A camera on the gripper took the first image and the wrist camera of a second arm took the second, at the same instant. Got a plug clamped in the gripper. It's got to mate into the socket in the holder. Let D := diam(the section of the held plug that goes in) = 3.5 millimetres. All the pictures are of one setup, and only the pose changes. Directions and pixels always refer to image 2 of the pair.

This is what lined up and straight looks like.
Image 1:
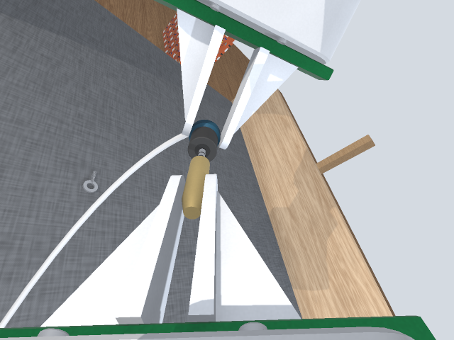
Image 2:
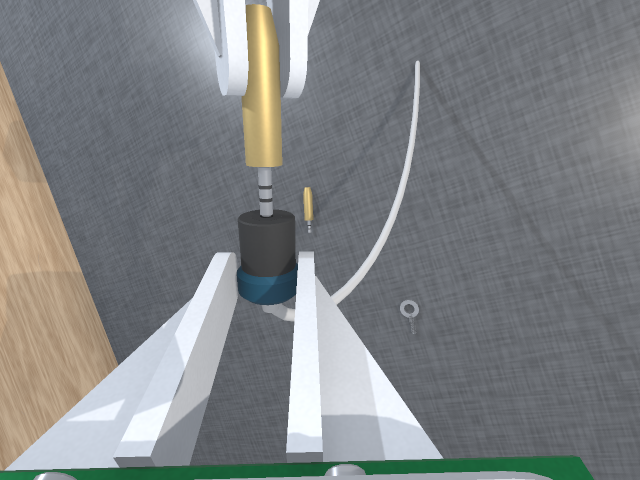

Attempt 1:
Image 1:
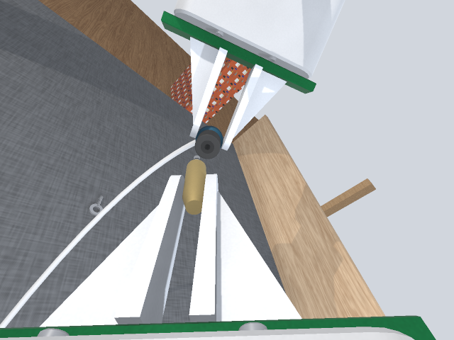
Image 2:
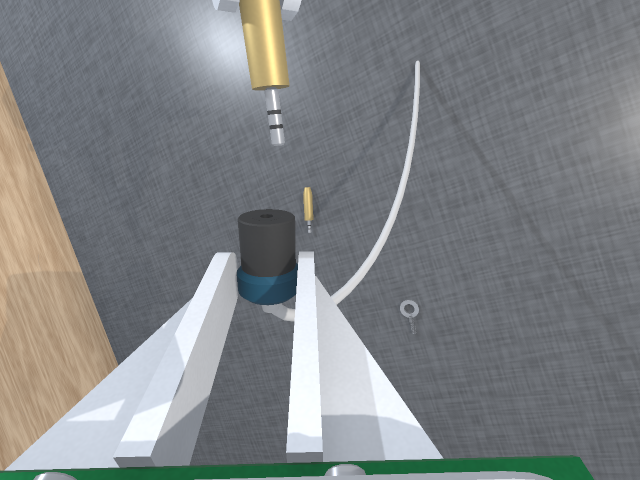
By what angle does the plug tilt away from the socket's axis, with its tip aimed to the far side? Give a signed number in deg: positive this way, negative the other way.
-2
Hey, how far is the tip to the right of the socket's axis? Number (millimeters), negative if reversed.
4.0
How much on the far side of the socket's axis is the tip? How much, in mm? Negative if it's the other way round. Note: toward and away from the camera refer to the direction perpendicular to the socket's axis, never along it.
2.2
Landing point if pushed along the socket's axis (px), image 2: (280, 213)

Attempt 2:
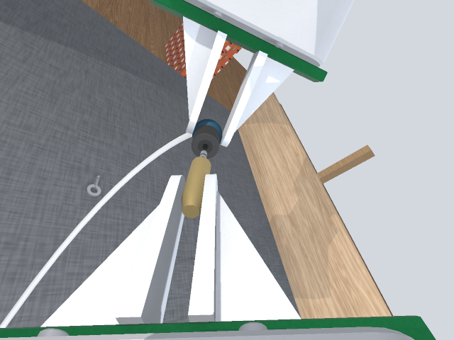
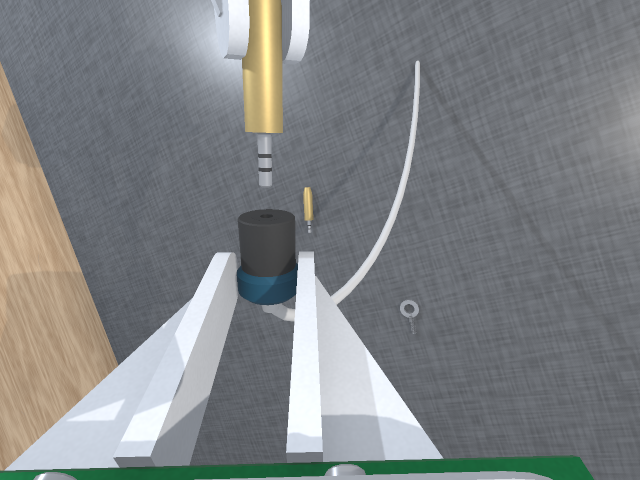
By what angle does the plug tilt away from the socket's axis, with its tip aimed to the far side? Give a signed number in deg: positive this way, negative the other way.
-1
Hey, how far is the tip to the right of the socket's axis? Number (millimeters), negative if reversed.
0.1
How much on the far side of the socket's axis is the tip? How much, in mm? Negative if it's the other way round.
0.0
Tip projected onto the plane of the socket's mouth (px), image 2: (267, 216)
